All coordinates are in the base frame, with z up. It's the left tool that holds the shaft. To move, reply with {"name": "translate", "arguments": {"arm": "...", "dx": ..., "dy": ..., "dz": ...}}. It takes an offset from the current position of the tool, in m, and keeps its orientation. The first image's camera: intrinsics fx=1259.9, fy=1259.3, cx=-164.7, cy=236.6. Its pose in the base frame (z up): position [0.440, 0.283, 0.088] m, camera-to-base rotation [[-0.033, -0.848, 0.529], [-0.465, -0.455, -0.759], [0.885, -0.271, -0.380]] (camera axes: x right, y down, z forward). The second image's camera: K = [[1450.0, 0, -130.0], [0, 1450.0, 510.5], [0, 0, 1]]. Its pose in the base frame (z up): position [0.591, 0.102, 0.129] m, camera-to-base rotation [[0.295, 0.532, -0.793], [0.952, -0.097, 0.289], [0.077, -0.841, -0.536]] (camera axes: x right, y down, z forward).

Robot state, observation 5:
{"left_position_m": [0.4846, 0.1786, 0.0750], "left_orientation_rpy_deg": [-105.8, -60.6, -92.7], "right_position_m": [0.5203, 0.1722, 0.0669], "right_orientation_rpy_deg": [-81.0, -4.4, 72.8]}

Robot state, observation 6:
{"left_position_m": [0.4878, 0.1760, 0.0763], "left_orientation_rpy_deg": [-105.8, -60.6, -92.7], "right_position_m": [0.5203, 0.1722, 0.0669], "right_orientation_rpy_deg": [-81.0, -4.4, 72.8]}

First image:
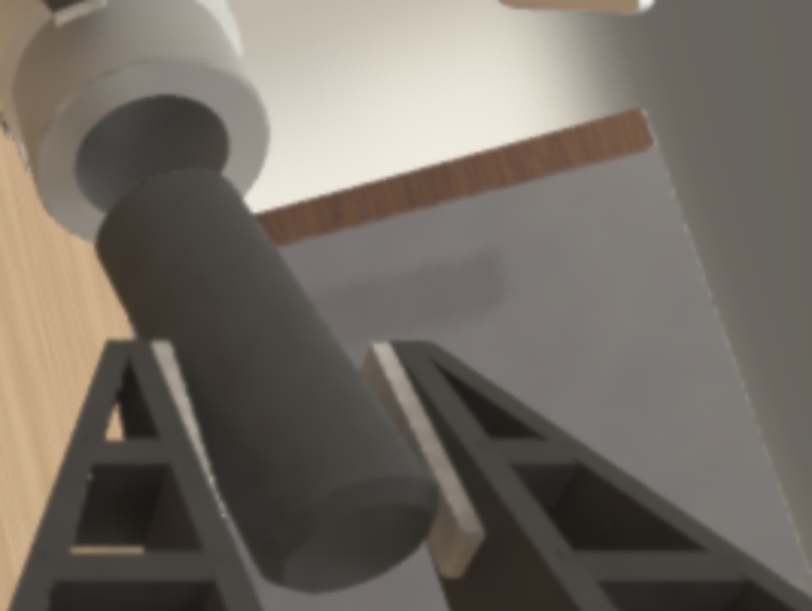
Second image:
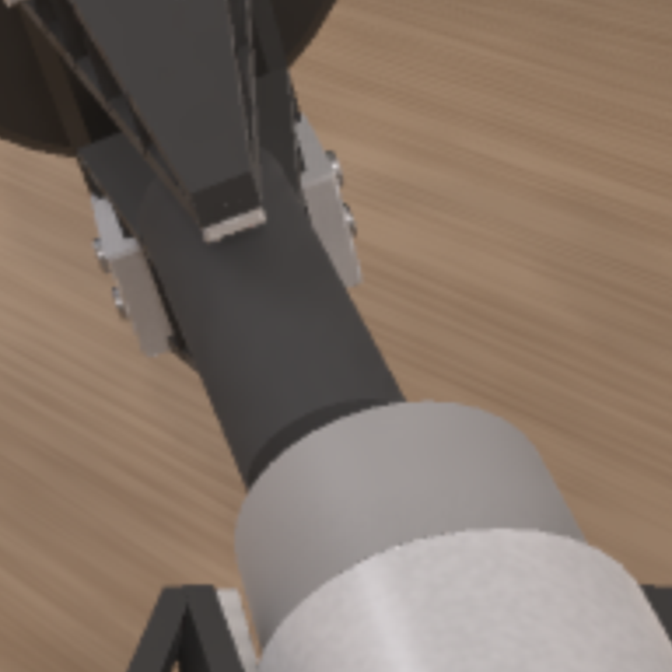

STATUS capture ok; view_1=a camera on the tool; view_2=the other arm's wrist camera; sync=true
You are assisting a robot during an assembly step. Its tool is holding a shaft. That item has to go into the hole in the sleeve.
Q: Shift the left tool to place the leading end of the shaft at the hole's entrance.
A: {"name": "translate", "arguments": {"arm": "left", "dx": 0.0070, "dy": -0.0001, "dz": 0.0001}}

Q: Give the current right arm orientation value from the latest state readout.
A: [-81.0, -4.4, 72.8]
